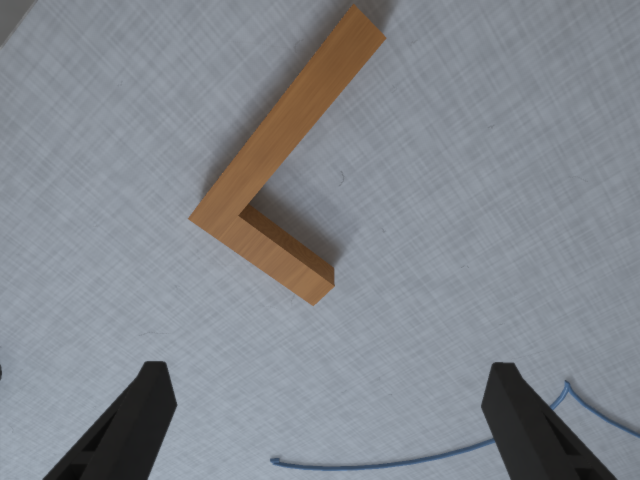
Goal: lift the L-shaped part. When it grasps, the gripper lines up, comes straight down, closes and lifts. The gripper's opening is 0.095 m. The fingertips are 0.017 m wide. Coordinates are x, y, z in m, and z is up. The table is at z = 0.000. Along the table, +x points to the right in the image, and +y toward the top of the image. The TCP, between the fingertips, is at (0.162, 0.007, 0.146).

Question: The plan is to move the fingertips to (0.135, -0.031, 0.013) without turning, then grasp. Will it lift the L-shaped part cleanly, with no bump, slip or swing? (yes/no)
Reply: yes

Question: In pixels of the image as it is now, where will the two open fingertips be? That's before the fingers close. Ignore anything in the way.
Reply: (212, 262) and (358, 261)

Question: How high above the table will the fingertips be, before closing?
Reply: 0.013 m
